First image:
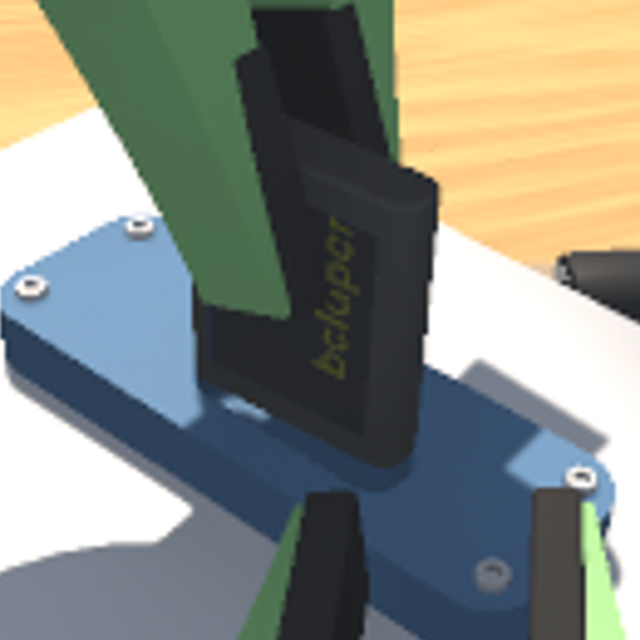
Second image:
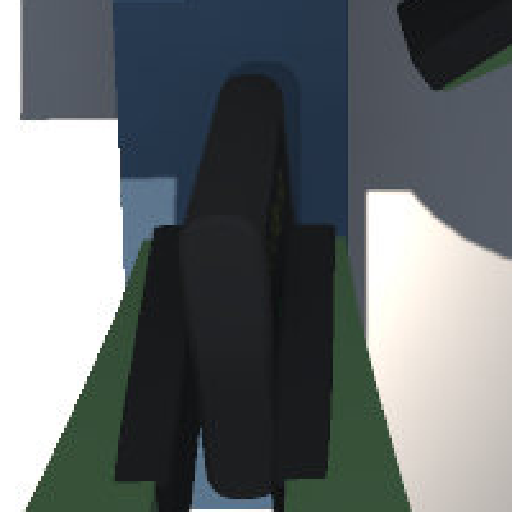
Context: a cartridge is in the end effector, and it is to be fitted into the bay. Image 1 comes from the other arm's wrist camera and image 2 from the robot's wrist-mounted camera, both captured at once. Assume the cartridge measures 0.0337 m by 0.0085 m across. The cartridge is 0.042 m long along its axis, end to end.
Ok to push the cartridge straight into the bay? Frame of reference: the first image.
No. Turn the cartridge 4.8° clockwise, as seen from its tail end. Then guide it straight in.

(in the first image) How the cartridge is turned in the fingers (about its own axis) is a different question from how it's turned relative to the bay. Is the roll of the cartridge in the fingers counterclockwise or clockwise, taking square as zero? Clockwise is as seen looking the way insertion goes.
Counterclockwise
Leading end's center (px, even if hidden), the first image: (303, 406)
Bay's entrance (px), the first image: (302, 417)
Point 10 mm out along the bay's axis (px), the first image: (304, 361)
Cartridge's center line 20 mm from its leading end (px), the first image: (307, 290)
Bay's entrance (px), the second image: (263, 183)
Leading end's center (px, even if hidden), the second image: (260, 189)
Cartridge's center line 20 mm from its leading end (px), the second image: (248, 262)
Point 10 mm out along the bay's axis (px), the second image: (257, 217)
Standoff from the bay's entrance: 0.2 cm
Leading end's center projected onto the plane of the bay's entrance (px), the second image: (261, 183)
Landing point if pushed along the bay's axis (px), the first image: (302, 416)
